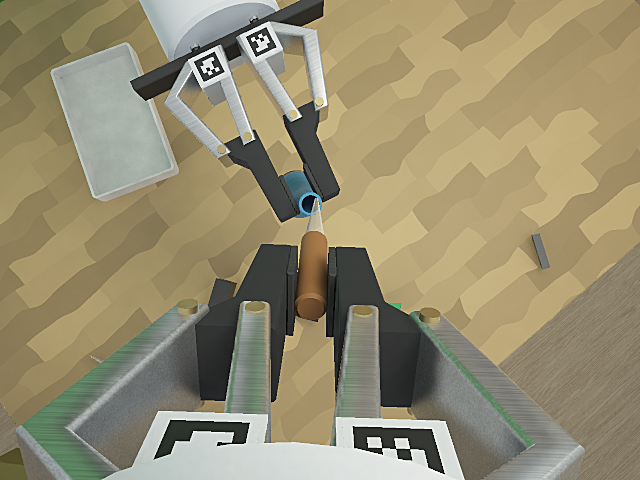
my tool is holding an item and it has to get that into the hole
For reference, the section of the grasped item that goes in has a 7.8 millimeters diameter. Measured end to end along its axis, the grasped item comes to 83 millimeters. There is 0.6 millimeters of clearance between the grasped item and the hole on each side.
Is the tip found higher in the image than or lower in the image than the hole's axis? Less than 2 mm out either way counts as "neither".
Higher

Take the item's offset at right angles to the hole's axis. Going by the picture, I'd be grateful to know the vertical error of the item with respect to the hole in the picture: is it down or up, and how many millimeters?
Up, 4 mm

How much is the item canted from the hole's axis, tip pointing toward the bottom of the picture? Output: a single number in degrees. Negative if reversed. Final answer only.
-18

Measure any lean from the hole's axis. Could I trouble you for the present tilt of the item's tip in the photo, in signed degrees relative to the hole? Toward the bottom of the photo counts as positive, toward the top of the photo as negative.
-18°

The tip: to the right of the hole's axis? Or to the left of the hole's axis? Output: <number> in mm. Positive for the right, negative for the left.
0

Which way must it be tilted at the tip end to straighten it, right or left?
left

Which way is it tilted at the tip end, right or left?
right

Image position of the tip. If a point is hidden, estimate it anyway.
[316, 199]

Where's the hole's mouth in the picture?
[310, 204]

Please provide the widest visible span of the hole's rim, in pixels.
18 px

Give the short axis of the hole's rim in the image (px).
18 px

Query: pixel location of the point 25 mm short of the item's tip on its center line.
[315, 223]

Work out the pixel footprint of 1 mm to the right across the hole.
2.0

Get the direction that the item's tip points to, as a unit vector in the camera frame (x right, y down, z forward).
[0.01, -0.46, 0.89]

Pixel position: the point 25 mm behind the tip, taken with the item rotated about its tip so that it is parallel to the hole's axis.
[323, 203]

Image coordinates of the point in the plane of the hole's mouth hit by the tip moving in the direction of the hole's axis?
[311, 195]

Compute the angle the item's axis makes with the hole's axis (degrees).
20°
